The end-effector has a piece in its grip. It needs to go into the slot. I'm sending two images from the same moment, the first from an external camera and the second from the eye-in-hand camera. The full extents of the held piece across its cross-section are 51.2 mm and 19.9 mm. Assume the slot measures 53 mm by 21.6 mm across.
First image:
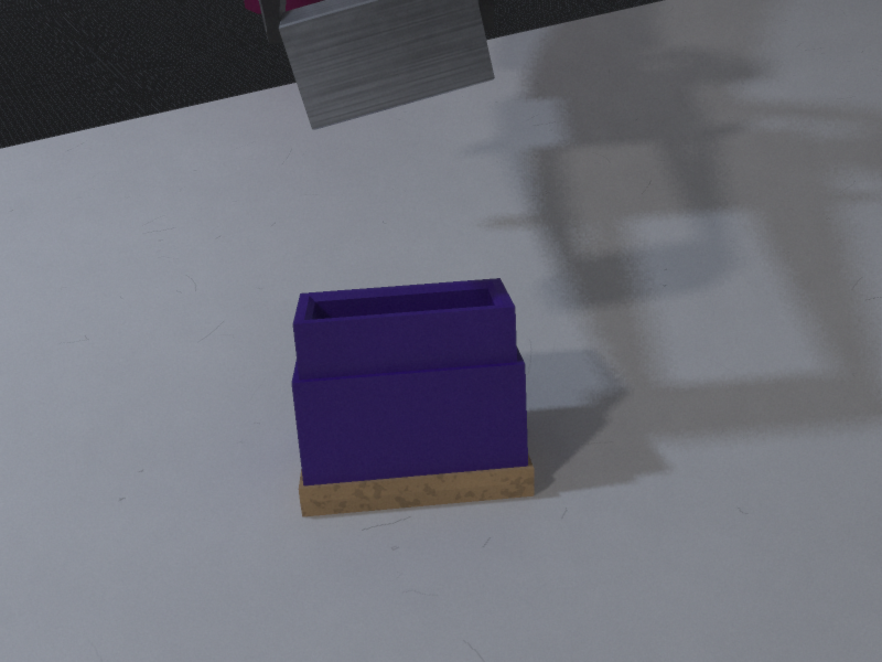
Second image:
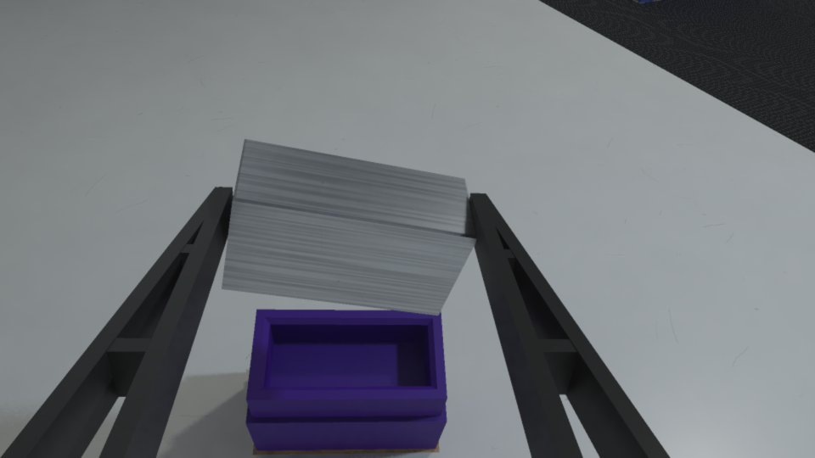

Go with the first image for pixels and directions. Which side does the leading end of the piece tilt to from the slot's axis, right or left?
right

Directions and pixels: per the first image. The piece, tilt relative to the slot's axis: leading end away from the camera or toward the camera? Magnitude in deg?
11 degrees away

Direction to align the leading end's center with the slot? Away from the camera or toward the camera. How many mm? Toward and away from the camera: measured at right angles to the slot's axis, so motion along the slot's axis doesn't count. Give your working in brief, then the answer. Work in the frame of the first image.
The first image: leading end at (401,95), slot at (402,299)
The second image: leading end at (334,272), slot at (349,352)
Let g be the gap along the axis, d the offset away from the first image's camera, and s the offset to the right in the first image
s ≈ 3.7 mm
In the first image it looks 56.7 mm out along the axis: 0.96 g + 0.29 d = 56.7
In the second image it looks 19.4 mm out along the axis: 0.4 g - 0.92 d + 0.03 s = 19.4
Solving: g = 57.8 mm, d = 4.2 mm
=> 4.2 mm toward

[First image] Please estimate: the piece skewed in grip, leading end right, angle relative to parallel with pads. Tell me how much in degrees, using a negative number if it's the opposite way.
12
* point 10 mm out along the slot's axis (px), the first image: (400,266)
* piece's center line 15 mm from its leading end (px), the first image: (386,42)
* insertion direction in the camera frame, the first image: [0.06, 0.95, 0.32]
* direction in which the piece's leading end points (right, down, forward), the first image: [0.24, 0.84, 0.49]
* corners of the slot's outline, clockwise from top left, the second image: (269,322), (428,322), (431,384), (263,385)
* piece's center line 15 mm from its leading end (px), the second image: (347,229)
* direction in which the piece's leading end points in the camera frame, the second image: [-0.28, 0.70, 0.66]
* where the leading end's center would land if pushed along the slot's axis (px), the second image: (336,364)
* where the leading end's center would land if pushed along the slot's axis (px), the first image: (414,294)
